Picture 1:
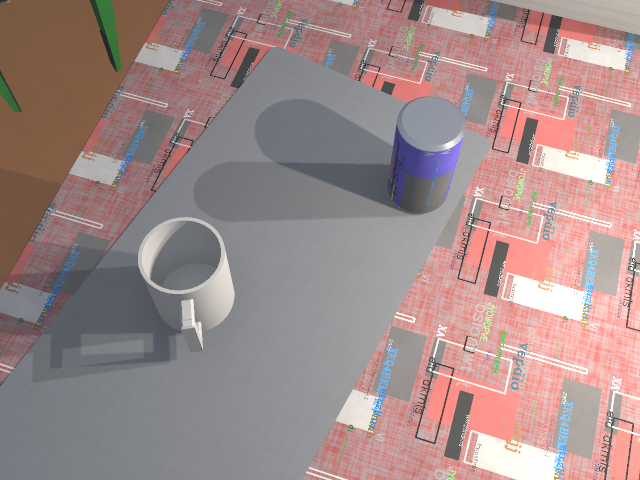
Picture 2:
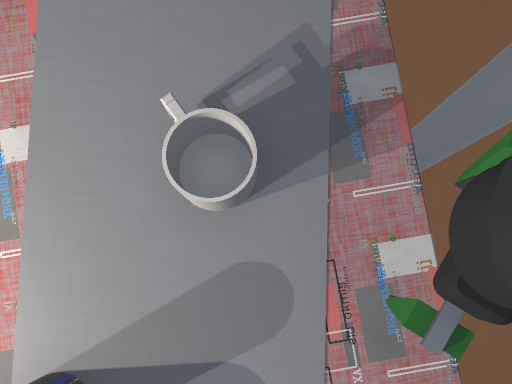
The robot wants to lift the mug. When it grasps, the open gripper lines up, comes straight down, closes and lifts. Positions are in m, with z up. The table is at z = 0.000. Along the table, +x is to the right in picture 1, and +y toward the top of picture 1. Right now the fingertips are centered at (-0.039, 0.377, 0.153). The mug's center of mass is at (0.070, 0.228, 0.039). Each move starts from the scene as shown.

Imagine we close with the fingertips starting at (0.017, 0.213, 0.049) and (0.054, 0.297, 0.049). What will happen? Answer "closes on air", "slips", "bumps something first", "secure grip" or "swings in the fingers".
slips

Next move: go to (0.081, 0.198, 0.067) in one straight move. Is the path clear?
No

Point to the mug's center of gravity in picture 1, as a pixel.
(190, 285)

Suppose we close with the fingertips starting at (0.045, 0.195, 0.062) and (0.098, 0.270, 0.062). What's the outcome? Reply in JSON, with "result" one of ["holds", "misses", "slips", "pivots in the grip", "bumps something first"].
{"result": "holds"}

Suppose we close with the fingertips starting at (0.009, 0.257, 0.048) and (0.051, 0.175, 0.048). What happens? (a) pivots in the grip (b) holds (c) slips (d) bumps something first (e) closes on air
c

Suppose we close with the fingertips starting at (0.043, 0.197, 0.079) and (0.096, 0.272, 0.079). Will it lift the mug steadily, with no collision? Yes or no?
Yes

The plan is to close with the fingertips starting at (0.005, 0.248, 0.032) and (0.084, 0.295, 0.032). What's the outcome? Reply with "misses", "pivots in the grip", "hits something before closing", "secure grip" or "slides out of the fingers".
slides out of the fingers

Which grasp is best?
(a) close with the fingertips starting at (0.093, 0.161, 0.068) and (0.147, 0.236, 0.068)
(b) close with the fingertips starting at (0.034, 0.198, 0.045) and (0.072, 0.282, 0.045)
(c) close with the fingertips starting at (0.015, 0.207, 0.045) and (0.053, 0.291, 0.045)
(b)

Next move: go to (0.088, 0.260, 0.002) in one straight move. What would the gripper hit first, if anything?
The mug

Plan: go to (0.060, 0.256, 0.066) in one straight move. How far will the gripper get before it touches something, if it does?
All the way
